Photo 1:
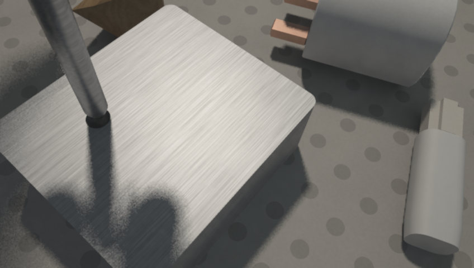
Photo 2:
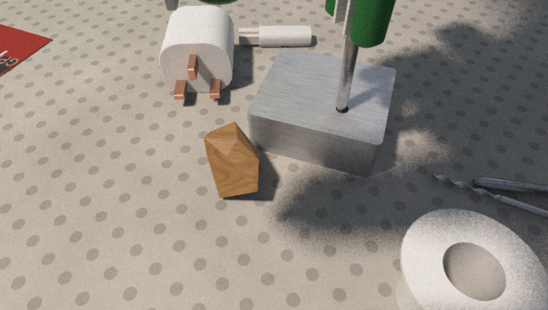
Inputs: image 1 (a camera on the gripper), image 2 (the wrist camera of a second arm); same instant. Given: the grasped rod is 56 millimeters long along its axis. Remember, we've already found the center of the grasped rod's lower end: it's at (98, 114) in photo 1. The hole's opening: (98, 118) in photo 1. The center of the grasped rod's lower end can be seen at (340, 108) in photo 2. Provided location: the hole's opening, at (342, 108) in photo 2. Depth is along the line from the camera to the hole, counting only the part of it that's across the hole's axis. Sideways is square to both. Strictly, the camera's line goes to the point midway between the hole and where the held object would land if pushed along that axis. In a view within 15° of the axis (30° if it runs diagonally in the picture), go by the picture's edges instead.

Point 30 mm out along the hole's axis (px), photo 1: (54, 38)
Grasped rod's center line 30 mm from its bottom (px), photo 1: (65, 38)
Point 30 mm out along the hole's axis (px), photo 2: (351, 60)
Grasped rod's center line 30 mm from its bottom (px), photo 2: (349, 57)
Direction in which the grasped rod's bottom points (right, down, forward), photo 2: [0.00, 0.69, 0.72]
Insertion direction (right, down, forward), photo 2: [0.01, 0.63, 0.77]
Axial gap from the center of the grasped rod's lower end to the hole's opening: 0.3 mm
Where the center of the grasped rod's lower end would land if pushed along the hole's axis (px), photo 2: (340, 109)
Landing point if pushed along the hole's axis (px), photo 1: (99, 114)
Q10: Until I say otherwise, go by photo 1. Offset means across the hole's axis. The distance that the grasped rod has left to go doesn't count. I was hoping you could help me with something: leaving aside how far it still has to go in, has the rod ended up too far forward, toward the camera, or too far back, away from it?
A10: back
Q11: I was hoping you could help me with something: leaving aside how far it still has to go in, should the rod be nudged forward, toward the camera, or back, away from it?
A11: forward
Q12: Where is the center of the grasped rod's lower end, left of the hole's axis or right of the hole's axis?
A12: Right
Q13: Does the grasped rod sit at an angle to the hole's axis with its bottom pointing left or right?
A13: Left
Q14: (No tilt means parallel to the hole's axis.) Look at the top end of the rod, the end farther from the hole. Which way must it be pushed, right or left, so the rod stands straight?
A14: Left
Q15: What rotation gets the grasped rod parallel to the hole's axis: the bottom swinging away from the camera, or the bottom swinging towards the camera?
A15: Towards
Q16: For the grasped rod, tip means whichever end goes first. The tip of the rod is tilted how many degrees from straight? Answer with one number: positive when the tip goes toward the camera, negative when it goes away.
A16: -4°
